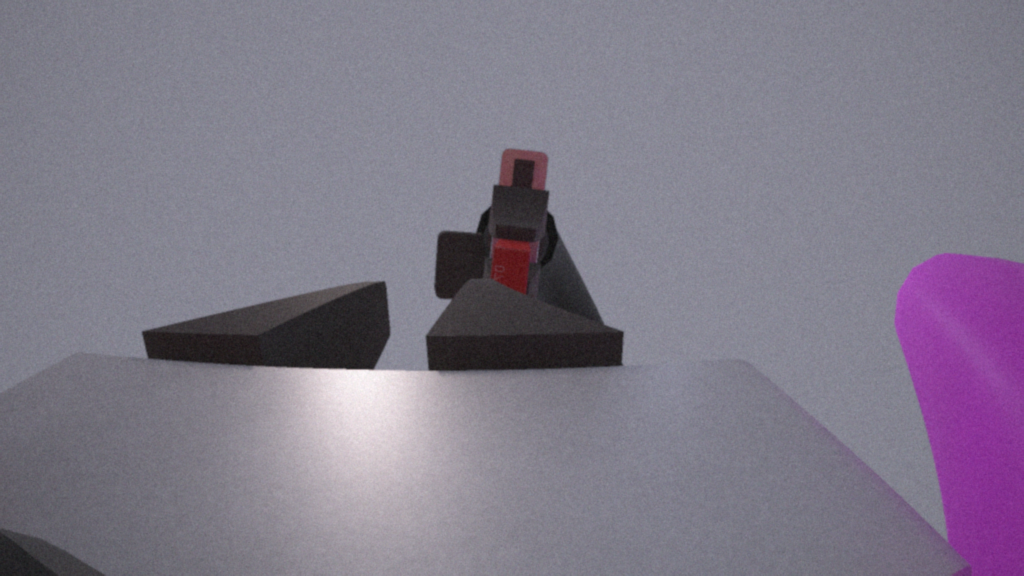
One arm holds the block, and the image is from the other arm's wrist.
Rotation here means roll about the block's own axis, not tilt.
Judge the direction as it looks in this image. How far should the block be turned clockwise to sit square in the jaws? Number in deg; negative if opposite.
0
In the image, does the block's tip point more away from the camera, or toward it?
toward
